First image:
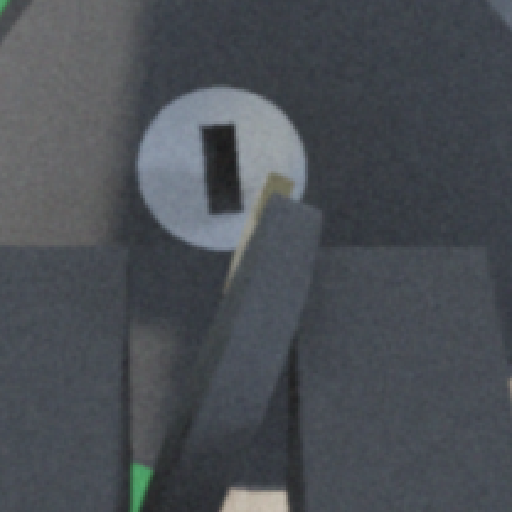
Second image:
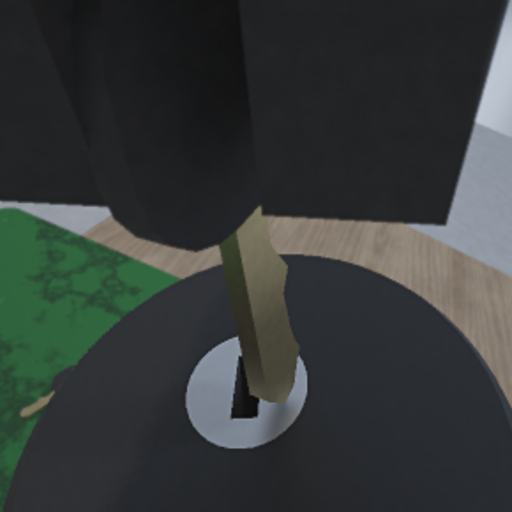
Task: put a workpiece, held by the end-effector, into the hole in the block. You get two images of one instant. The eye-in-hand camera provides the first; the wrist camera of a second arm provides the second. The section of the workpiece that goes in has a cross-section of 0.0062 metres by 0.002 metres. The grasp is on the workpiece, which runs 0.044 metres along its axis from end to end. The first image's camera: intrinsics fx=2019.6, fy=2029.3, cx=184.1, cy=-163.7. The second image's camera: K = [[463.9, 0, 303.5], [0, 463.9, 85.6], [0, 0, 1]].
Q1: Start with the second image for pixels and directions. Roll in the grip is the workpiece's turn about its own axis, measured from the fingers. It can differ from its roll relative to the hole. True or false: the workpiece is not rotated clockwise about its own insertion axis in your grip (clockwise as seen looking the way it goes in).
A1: False
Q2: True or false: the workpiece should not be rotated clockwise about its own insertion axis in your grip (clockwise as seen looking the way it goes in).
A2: True
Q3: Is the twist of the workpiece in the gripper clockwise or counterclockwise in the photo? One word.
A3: clockwise
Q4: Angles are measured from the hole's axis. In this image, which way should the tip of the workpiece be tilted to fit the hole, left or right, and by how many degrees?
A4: Left, 4 degrees
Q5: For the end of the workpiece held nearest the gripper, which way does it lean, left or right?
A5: left
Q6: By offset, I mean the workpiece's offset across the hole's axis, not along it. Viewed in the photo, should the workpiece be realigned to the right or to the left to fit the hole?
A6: Left
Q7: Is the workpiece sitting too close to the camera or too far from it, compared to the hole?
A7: Too close
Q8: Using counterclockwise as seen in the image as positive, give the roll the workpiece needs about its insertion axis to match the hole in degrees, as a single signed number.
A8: 27
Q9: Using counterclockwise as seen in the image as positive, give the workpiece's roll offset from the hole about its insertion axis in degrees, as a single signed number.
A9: -27
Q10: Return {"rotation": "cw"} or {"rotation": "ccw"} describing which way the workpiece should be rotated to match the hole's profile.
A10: {"rotation": "ccw"}
